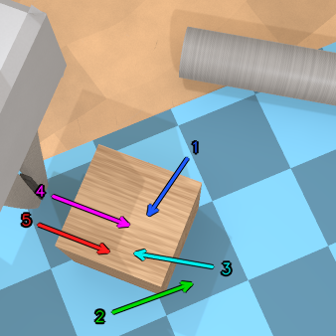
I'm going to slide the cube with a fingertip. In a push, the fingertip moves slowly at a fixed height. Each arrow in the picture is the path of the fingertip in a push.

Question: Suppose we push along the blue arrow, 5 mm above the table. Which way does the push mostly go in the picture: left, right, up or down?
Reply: down

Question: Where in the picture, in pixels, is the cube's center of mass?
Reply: (133, 225)

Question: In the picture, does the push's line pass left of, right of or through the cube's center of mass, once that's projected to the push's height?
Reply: Through it

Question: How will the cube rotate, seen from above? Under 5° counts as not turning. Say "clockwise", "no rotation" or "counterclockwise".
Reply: no rotation
